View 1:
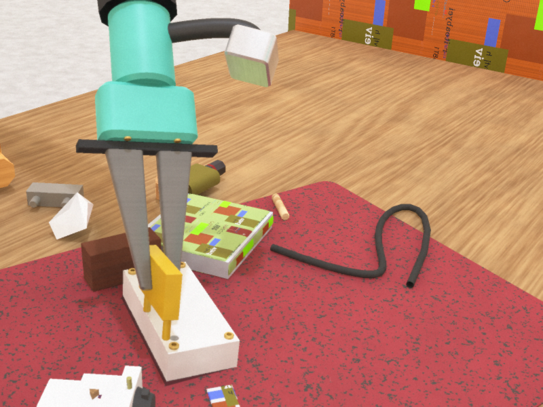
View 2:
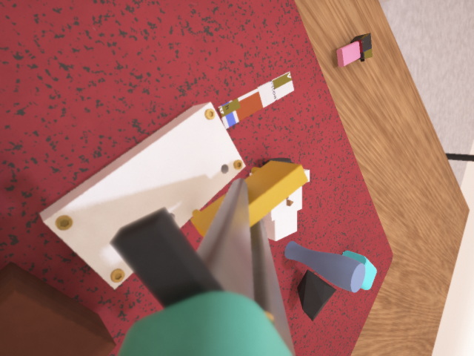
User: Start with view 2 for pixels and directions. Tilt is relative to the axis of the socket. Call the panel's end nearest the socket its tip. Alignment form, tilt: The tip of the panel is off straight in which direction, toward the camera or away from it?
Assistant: The tip is off straight by 11° away from the camera.
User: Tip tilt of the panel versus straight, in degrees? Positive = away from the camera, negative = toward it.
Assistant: +11°
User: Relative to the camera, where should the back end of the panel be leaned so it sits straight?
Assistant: Away from the camera
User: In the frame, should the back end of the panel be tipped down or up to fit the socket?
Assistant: up
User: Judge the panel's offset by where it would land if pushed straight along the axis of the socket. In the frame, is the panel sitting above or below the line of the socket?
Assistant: Above
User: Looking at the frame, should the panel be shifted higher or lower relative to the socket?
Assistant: Lower
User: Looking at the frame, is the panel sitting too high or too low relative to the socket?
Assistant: Too high
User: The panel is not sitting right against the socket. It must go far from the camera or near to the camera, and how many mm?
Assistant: Near to the camera, by 16 mm.
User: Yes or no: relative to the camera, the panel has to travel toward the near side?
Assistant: Yes
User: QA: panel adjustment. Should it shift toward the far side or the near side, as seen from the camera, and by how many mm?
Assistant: Near side, 16 mm
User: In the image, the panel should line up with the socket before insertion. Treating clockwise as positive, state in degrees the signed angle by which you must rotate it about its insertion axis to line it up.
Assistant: -3°
